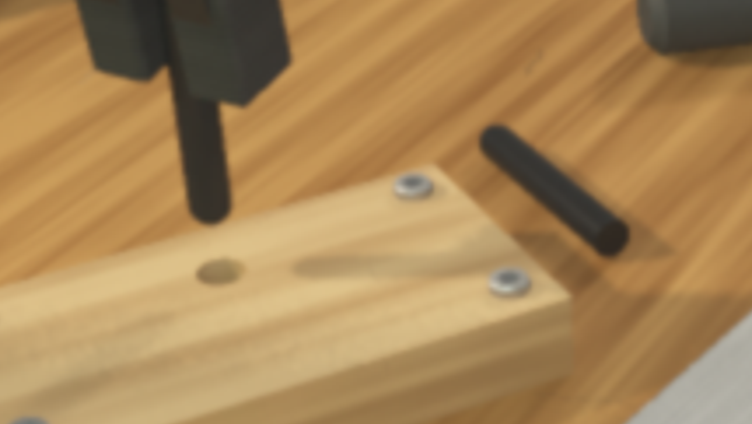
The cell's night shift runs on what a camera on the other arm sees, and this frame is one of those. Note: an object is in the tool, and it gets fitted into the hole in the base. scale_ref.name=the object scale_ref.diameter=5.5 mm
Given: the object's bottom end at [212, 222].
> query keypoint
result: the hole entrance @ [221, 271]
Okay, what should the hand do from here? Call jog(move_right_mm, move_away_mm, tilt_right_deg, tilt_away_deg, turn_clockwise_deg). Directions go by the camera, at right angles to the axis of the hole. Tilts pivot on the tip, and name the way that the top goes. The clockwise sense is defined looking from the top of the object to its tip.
jog(0.2, -0.3, 0, 0, 0)
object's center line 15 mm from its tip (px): [197, 112]
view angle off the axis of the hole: 58 degrees
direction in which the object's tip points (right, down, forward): [0.04, 0.83, 0.55]
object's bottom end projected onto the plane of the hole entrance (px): [219, 270]
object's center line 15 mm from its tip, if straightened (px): [198, 112]
